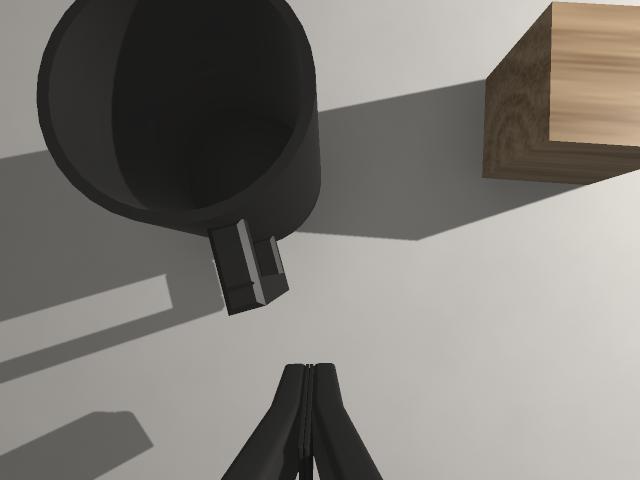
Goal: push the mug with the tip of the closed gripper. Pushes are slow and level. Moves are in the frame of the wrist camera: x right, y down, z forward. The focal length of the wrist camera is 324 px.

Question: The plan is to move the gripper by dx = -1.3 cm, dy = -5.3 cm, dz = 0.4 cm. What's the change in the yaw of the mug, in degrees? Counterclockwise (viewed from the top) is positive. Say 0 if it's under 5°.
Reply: 0
